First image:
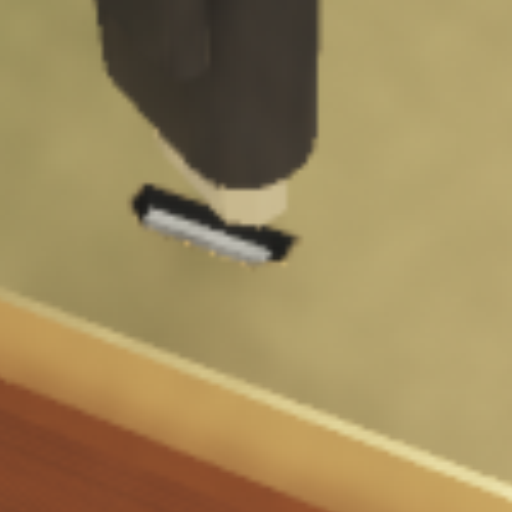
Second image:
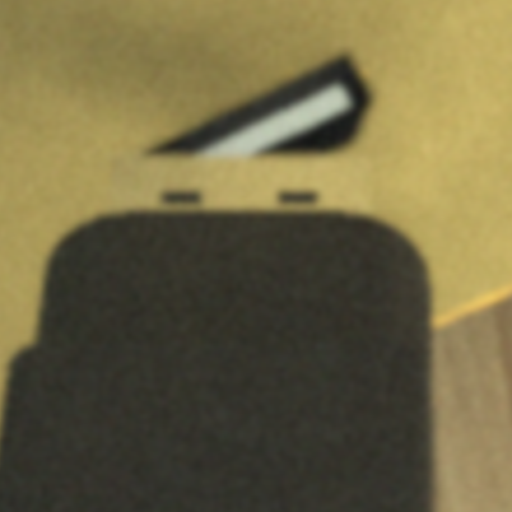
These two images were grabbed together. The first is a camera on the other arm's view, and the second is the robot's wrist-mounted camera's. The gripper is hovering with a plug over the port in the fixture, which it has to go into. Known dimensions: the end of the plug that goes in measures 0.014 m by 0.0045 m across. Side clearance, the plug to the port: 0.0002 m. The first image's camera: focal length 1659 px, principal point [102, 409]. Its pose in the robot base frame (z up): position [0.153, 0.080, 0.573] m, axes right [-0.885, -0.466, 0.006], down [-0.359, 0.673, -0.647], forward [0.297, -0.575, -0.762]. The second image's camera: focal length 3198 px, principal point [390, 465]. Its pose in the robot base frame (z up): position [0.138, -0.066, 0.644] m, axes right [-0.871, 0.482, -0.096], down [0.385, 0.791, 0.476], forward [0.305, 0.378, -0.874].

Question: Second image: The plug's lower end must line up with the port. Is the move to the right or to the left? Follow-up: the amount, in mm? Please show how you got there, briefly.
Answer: Tip at [243, 186], port at [258, 141]
Gap along the axis ≈ 6.4 mm
Pushed straight in, it lands at [258, 142]
Its miss has a component of 0.4 px to the right
Scale that way ≈ 17.6 px/mm
Offset = 0.4 / 17.6 = 0.0 mm
Answer: 0.0 mm

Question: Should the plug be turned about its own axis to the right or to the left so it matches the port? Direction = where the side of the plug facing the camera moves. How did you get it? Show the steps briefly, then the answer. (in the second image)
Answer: Across its tip, its midline runs from [116, 186] to [370, 186]
Matched to the port, that would run from [136, 238] to [353, 134]
So it's rolled about 29° to the right
Answer: left

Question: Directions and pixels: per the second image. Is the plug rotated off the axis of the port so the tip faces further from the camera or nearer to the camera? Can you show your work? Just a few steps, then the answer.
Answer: Tip at [243, 186]
10 mm back along its center line: [236, 294]
If it were straight, that would be at [217, 263]
The difference has a component of 25.2 px further from the camera
At about 17.01 px/mm, that's 25.2 / 17.01 = 1.5 mm
Its rear end leans asin(1.5 / 10) = 9° that way, so its tip points nearer to the camera
Answer: nearer

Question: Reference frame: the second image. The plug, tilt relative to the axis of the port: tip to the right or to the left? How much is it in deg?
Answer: 9° left
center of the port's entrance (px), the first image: [208, 227]
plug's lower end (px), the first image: [212, 170]
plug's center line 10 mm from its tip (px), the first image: [207, 89]
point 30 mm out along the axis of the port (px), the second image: [177, 380]
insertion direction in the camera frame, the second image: [0.10, -0.48, 0.87]
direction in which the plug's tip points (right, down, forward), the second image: [0.00, -0.63, 0.77]
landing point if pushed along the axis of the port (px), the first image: [208, 227]

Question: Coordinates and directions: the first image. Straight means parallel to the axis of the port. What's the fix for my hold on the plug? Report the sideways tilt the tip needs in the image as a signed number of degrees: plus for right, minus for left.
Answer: -5°

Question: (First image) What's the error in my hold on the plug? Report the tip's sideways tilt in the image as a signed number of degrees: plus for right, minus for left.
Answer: 5°

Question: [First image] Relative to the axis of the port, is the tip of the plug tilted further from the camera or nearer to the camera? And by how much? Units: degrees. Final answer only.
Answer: 11° further

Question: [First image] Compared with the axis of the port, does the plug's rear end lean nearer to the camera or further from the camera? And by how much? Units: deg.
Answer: 11° nearer
